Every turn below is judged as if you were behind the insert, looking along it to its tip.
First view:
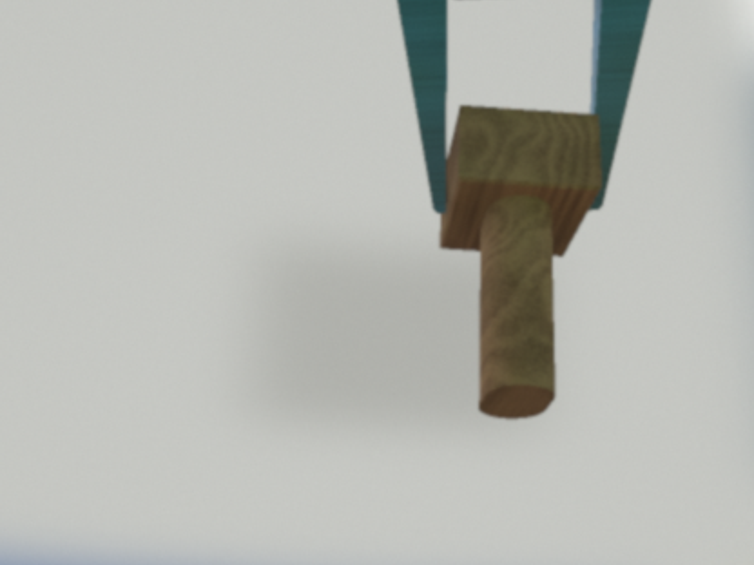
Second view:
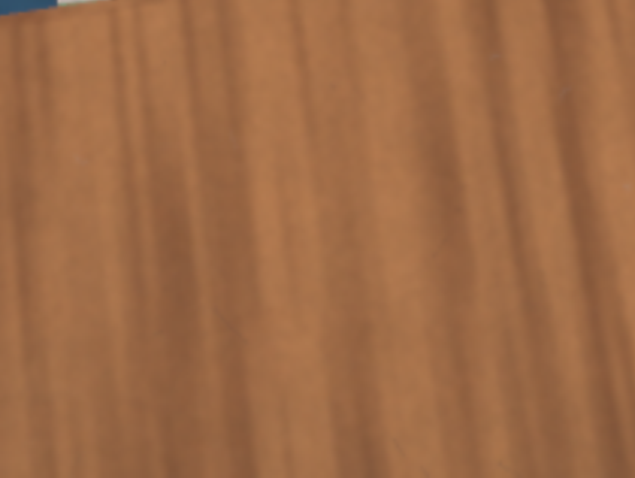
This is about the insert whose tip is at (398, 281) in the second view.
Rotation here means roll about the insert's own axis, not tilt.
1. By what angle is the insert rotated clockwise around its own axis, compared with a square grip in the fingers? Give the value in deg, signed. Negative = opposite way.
-9
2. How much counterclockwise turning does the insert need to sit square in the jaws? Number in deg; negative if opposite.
-9
